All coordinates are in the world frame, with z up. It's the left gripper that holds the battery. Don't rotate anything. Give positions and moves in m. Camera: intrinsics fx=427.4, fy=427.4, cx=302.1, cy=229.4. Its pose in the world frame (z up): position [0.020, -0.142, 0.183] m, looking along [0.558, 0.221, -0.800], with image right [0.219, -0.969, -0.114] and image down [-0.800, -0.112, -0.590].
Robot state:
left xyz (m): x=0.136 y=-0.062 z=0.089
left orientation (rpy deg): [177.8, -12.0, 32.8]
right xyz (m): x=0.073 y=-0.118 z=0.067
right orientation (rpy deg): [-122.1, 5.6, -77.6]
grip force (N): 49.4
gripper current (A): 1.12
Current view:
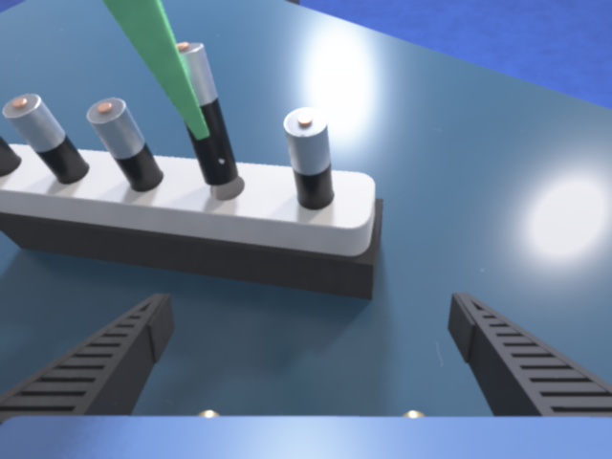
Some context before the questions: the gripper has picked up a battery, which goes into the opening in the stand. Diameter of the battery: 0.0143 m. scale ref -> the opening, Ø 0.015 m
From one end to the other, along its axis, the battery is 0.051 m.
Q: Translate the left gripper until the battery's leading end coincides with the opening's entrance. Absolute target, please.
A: x=0.136 y=-0.063 z=0.083
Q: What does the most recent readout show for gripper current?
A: 1.12 A
